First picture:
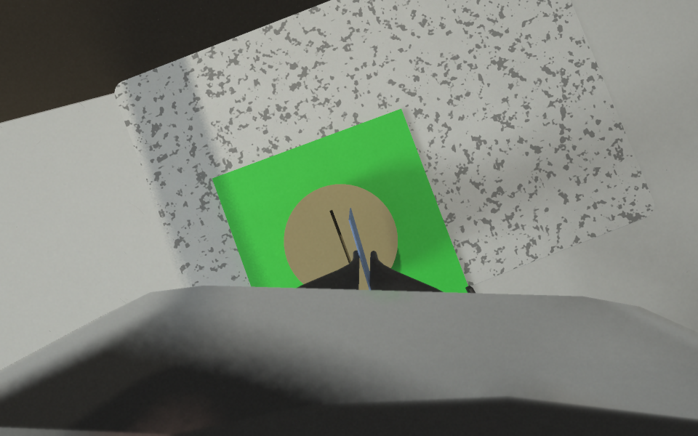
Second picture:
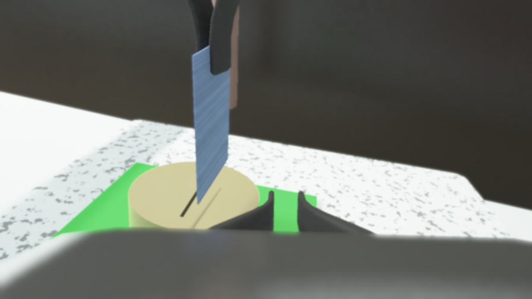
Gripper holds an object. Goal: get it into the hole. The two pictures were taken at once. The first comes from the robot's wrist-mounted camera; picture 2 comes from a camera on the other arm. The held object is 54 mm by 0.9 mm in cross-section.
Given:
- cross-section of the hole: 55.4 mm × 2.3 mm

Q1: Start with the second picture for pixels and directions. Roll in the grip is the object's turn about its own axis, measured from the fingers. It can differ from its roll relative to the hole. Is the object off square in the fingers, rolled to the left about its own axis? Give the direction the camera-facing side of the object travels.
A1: No
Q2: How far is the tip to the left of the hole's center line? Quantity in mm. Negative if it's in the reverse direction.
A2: -11
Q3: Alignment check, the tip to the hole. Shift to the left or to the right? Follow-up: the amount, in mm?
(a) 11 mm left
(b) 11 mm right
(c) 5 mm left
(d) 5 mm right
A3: a
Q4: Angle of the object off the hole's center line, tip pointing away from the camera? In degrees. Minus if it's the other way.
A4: 4
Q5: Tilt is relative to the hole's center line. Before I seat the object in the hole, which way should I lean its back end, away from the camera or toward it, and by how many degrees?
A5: Away from the camera, by 4 degrees.
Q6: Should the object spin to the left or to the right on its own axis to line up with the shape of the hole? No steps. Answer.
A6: Right
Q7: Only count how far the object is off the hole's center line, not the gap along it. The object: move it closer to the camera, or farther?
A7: Farther
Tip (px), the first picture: [361, 244]
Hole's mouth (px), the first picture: [343, 244]
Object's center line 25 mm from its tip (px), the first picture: [362, 250]
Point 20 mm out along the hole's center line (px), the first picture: [343, 246]
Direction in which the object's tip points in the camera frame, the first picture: [0.02, -0.08, 1.00]
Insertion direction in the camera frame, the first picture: [0.01, 0.02, 1.00]
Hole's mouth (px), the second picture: [196, 193]
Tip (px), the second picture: [214, 179]
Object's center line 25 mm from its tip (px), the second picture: [214, 145]
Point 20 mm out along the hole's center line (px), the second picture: [197, 167]
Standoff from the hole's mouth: 15 mm
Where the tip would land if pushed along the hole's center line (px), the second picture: [212, 199]
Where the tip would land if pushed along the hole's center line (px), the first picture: [360, 242]
